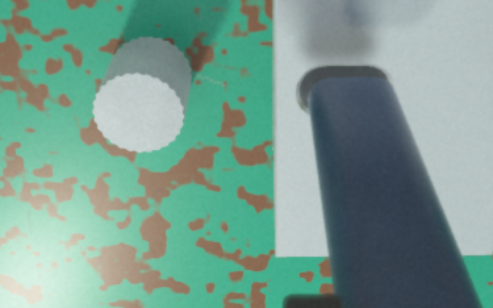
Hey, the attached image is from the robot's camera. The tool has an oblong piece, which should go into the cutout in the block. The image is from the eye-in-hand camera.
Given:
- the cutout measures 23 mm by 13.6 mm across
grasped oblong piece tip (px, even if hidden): (351, 97)
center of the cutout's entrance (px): (345, 92)
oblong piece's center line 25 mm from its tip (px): (366, 152)
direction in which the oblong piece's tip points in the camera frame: [0.00, -0.44, 0.90]

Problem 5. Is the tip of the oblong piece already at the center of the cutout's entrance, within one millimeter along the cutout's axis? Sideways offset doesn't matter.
no
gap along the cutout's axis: 13.8 mm
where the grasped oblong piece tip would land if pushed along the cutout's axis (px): (344, 70)

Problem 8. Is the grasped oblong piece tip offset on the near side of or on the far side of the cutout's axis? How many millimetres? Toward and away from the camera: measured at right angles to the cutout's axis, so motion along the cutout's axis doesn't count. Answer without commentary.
5.9 mm to the near side

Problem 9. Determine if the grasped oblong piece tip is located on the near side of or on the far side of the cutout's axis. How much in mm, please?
5.9 mm to the near side

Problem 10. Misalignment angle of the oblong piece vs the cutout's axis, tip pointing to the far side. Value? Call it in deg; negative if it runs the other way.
2

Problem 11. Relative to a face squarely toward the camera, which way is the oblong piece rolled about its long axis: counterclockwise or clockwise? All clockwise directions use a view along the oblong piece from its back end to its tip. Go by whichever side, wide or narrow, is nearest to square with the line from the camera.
clockwise
